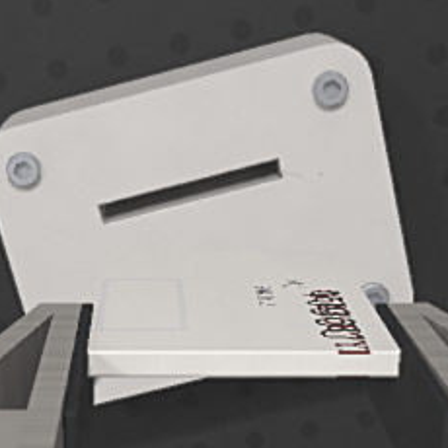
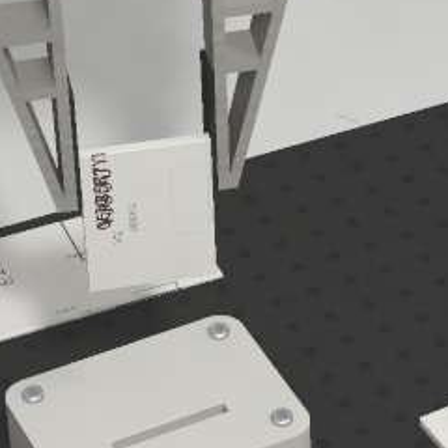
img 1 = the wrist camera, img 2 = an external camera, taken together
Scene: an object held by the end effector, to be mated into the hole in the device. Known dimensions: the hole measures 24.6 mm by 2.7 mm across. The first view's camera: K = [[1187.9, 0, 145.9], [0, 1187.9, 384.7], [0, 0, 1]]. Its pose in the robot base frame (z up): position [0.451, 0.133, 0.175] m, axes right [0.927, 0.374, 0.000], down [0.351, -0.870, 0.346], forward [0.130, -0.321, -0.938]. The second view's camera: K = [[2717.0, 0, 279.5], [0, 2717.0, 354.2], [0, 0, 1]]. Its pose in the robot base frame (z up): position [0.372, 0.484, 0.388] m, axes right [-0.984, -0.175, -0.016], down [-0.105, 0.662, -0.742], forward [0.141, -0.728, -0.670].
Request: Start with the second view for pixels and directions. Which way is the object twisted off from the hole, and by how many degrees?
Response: Clockwise, 15°
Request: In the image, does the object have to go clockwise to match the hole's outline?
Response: No.
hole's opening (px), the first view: [190, 192]
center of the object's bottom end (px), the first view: [219, 261]
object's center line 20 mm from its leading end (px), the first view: [233, 318]
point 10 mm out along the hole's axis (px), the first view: [193, 207]
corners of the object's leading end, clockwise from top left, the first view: [101, 251], [337, 251], [336, 271], [102, 271]
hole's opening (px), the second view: [169, 426]
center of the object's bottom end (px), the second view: [152, 280]
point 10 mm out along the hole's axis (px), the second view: [167, 388]
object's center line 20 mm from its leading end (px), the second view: [147, 196]
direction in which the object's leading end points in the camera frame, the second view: [0.02, 0.74, 0.67]
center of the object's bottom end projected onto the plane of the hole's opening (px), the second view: [161, 429]
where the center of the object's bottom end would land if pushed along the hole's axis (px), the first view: [202, 188]
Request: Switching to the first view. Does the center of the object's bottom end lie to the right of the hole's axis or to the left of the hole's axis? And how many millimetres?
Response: right, 2 mm
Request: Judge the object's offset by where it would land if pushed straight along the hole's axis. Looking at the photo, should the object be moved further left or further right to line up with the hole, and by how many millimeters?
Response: Further left, 2 mm
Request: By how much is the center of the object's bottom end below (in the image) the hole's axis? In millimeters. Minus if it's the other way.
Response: 0
